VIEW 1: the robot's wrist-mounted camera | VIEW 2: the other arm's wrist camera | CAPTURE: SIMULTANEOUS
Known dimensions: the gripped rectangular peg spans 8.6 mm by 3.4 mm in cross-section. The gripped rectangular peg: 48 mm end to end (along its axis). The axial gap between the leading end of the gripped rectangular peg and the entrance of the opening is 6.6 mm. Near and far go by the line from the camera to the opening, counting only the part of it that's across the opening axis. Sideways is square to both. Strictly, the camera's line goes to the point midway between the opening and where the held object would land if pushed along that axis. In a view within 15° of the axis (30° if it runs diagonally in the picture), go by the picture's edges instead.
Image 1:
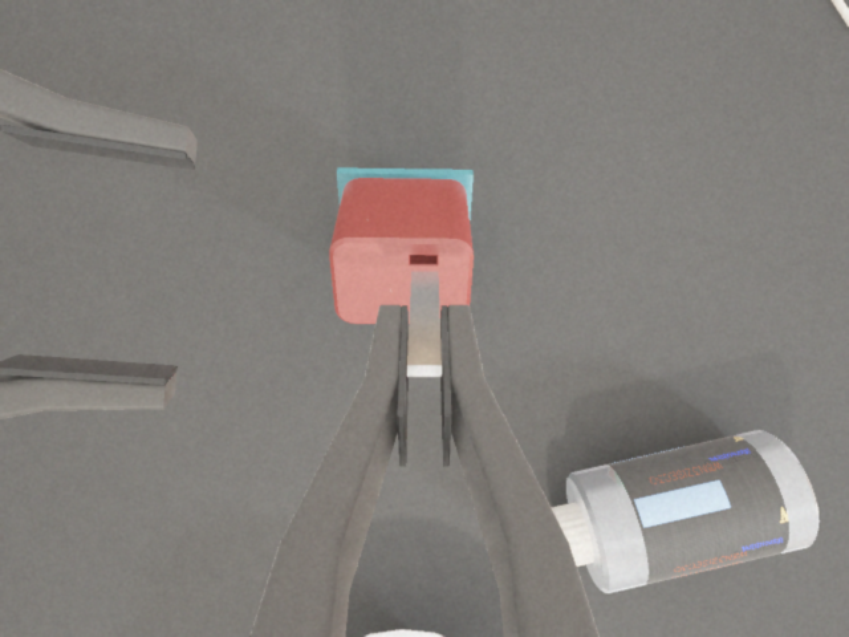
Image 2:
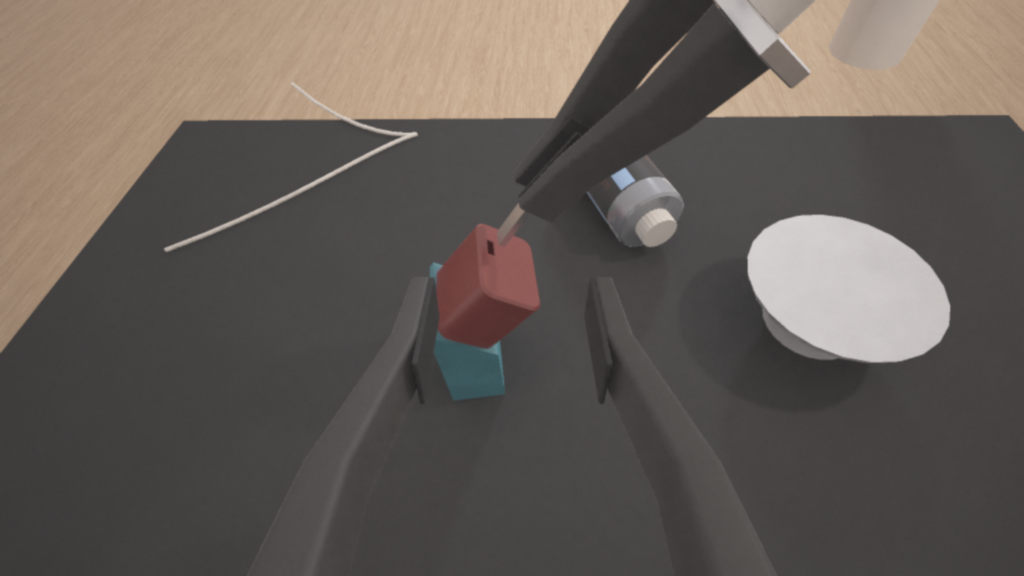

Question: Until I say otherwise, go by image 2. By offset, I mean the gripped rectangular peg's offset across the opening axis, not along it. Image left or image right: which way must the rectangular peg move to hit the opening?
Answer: Image left

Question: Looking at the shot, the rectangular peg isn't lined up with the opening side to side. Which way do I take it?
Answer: Left

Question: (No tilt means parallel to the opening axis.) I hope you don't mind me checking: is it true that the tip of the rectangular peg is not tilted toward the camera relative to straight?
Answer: Yes

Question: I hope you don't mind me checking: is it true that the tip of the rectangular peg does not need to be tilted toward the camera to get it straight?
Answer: No

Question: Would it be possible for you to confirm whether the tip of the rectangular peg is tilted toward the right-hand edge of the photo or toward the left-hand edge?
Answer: It is tilted toward the right-hand edge.

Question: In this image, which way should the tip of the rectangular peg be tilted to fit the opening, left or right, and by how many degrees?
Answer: Left, 4.7 degrees
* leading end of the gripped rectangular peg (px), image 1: [424, 275]
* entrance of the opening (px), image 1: [423, 260]
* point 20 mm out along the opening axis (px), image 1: [423, 298]
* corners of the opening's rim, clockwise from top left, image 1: [409, 255], [437, 255], [436, 265], [409, 265]
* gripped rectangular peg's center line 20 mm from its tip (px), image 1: [424, 310]
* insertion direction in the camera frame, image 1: [0.00, -0.63, 0.77]
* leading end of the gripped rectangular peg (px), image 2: [500, 239]
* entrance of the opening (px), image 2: [491, 247]
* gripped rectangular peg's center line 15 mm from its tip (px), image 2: [515, 219]
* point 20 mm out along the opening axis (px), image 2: [514, 222]
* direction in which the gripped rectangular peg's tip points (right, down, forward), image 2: [-0.49, 0.55, 0.68]
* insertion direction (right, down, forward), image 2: [-0.57, 0.53, 0.63]
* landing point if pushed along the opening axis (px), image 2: [493, 247]
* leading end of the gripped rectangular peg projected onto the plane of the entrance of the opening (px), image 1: [425, 264]

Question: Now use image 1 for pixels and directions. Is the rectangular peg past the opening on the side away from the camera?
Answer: Yes

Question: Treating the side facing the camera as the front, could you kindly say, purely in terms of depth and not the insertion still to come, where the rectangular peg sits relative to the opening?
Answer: Behind it
